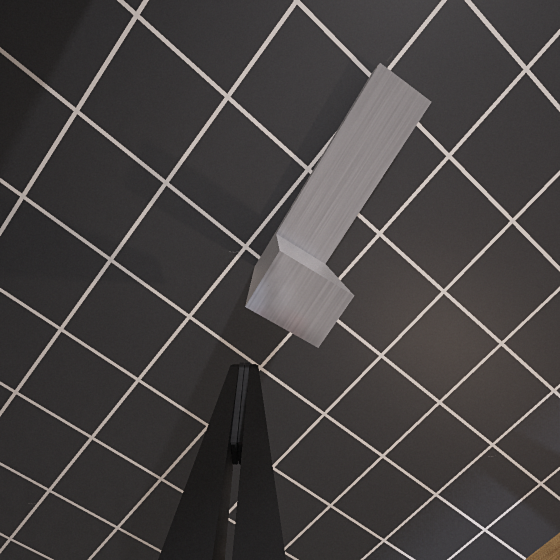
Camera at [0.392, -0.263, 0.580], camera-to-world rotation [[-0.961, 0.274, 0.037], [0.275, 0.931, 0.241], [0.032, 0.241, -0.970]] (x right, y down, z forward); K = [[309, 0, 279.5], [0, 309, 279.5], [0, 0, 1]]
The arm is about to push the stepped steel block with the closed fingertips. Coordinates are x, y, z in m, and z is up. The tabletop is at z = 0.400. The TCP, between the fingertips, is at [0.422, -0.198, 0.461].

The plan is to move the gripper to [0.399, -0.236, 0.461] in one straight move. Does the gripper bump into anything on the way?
Yes.
